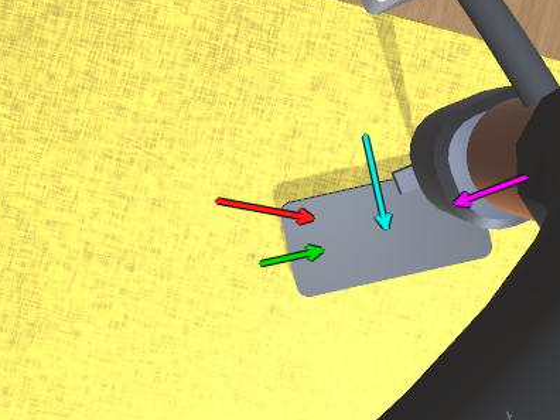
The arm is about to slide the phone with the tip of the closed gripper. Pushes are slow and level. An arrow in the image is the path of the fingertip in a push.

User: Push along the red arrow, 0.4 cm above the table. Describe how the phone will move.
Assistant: It slides along with almost no turn.
